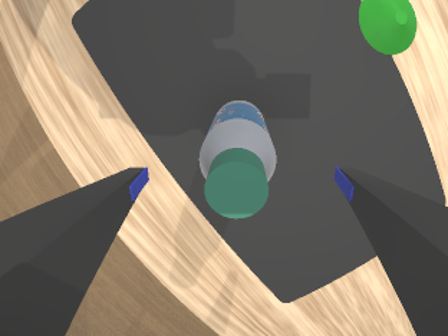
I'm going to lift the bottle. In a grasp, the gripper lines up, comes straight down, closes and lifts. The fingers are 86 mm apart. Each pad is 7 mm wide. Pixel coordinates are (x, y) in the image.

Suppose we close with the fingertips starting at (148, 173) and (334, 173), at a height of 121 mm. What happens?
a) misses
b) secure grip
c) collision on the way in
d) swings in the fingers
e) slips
b
